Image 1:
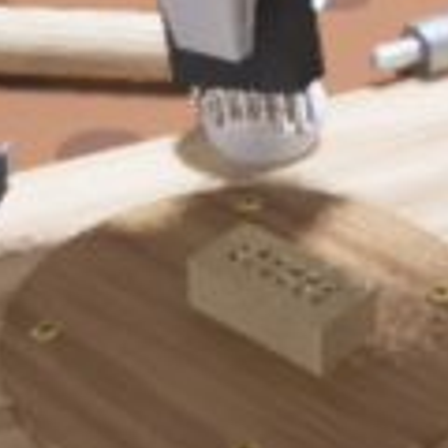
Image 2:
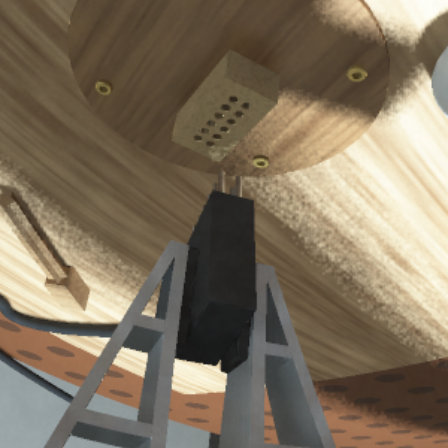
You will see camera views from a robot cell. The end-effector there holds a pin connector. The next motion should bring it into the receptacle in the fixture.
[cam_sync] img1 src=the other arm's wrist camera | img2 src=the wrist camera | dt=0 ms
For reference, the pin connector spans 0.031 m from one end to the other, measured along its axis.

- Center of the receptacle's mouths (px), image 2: (221, 123)
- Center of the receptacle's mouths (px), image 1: (281, 271)

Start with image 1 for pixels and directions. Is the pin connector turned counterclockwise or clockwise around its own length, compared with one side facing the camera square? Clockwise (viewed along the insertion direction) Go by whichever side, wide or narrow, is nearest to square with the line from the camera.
Clockwise
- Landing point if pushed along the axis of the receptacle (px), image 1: (259, 261)

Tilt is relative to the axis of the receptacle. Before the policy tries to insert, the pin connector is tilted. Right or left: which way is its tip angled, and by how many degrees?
Right, 8 degrees

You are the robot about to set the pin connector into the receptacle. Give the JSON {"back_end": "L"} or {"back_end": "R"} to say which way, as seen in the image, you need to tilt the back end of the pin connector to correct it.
{"back_end": "R"}
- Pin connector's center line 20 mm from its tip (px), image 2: (213, 284)
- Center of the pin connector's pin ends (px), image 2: (216, 203)
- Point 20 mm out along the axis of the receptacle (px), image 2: (209, 193)

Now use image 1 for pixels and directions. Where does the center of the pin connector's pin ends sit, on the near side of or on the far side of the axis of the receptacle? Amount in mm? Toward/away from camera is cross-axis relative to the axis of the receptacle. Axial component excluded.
Far side, 3 mm

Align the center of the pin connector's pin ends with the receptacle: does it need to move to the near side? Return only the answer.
Yes
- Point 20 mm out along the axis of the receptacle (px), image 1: (279, 162)

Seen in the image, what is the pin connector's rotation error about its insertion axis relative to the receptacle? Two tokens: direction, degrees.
anticlockwise 11

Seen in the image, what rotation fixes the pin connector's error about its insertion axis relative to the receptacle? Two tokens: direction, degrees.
clockwise 11

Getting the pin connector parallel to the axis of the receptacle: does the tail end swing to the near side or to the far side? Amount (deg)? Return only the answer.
Near side, 7 degrees

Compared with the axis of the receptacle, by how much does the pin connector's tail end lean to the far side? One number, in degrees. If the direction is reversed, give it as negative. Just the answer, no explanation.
7
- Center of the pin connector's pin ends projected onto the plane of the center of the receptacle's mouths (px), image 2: (230, 112)
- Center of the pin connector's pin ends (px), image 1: (256, 124)
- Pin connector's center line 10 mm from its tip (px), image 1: (245, 61)
